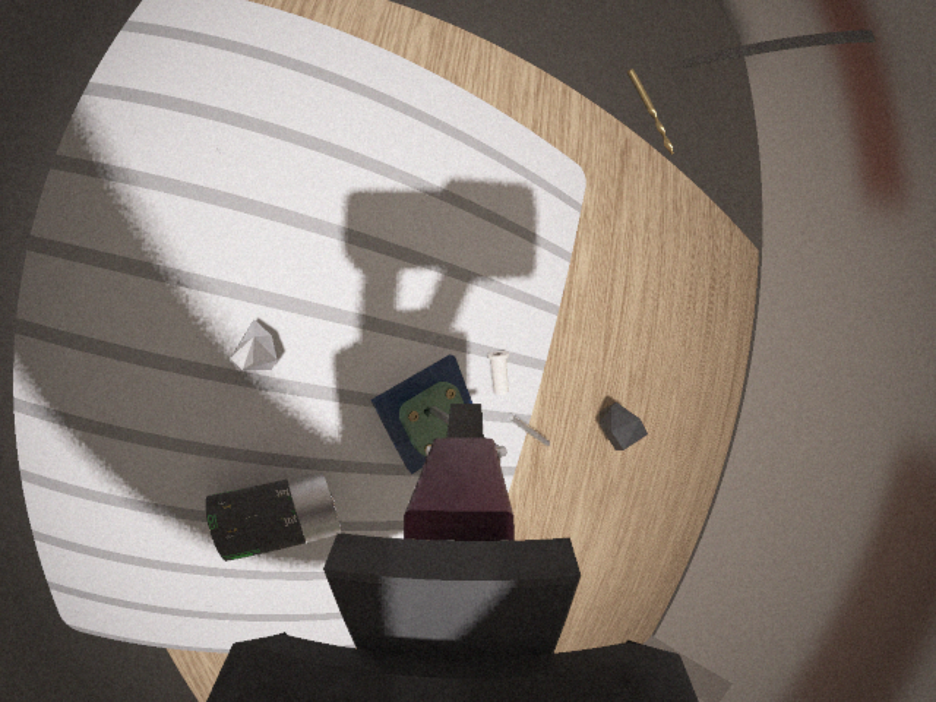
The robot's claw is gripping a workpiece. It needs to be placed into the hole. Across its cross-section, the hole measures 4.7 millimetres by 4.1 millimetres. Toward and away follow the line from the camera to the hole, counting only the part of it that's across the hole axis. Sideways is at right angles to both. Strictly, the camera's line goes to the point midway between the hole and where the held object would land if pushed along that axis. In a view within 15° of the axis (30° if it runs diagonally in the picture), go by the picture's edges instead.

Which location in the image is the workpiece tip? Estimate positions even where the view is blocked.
(433, 409)
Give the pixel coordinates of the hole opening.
(427, 412)
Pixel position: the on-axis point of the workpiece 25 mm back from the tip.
(455, 424)
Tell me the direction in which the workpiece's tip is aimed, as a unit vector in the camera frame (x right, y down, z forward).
[-0.51, -0.14, 0.85]
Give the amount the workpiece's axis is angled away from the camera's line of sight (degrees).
30
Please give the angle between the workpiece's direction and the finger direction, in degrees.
32
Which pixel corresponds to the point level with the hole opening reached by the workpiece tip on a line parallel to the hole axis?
(431, 408)
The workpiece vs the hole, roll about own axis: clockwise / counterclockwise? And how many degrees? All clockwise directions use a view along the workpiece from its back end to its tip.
Unclear from this view: somewhere between 27° clockwise and 21° counterclockwise. A closer look or another angle would help.
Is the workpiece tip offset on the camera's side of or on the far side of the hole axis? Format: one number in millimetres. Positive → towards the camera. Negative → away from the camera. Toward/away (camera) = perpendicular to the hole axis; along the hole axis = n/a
-1.0
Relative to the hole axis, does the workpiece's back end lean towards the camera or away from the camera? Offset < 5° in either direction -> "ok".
ok
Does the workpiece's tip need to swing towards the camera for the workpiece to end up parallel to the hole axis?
yes
